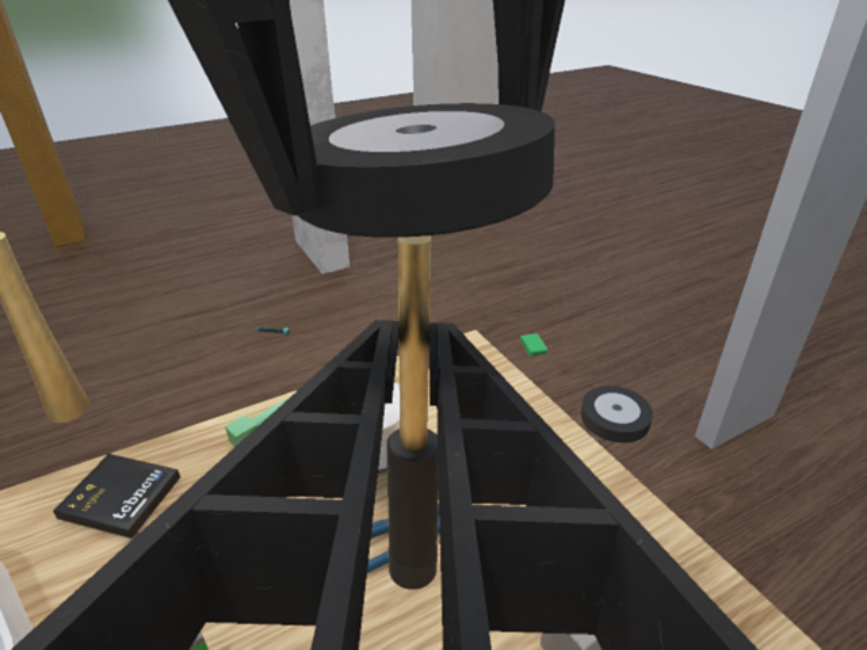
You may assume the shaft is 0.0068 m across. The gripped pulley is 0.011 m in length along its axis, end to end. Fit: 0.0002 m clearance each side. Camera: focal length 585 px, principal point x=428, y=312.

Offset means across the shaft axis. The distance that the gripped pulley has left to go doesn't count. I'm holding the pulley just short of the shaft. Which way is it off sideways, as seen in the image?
Right.
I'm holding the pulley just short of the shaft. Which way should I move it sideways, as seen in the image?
Left.
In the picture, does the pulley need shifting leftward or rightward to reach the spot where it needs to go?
It needs shifting leftward.
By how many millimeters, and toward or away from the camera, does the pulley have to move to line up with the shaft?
8.6 mm away from the camera.
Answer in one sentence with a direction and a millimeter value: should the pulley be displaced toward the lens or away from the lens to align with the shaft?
It should be displaced 8.6 mm away from the lens.
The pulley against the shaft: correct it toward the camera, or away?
away
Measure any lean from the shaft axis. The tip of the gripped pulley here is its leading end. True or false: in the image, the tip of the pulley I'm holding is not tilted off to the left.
True
